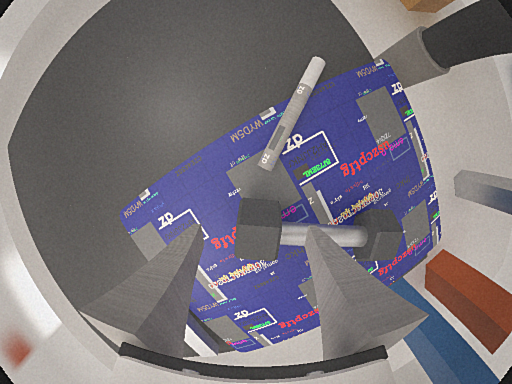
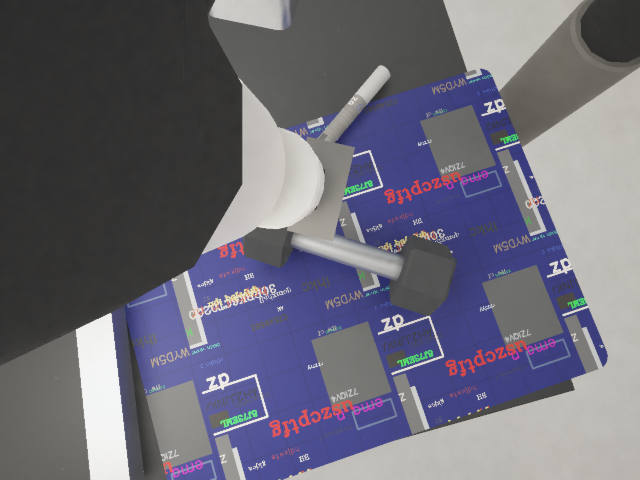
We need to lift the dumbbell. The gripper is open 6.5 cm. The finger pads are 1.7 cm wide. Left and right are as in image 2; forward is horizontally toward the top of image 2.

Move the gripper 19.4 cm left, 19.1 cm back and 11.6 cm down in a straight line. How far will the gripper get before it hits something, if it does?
About 18.8 cm
